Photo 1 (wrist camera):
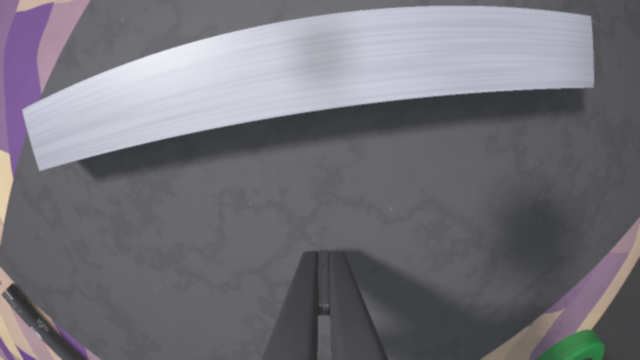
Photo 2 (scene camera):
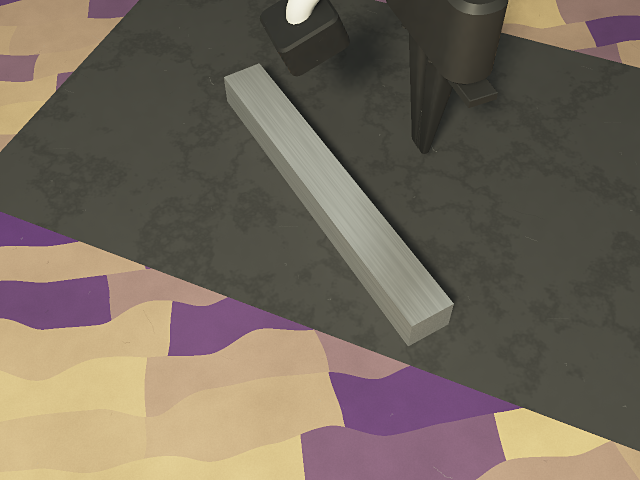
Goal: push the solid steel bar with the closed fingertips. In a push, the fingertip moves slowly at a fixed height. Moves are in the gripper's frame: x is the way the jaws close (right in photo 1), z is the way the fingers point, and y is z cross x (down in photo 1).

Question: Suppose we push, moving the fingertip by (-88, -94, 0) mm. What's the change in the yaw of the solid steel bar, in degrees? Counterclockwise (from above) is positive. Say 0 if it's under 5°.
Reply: -17

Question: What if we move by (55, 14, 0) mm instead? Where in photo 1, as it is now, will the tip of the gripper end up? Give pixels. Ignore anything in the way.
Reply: (439, 274)
